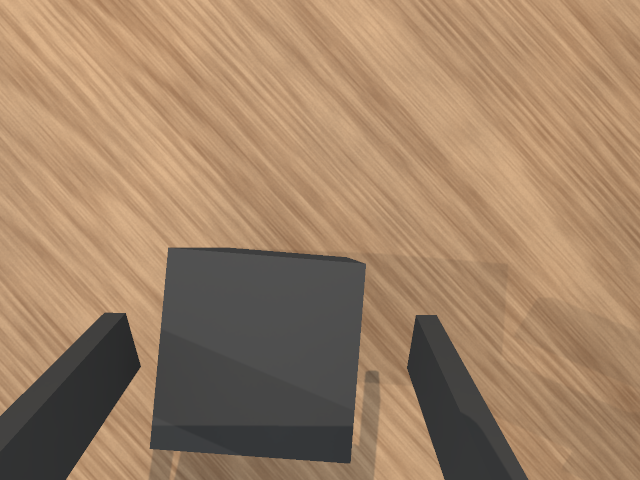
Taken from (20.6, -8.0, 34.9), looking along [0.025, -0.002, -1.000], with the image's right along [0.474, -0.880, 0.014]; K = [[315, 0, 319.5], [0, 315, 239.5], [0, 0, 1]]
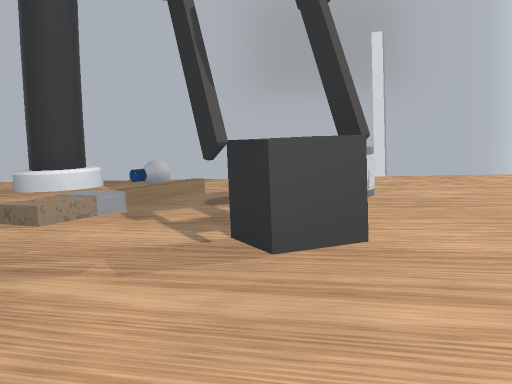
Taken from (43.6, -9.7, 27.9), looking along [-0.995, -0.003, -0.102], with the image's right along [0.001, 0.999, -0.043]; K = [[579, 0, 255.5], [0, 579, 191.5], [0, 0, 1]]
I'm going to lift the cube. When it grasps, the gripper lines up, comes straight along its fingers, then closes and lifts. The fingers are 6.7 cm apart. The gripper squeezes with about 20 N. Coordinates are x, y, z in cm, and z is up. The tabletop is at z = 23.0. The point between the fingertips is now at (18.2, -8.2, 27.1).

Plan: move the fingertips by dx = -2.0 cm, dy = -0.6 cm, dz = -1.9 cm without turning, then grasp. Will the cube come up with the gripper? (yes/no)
yes
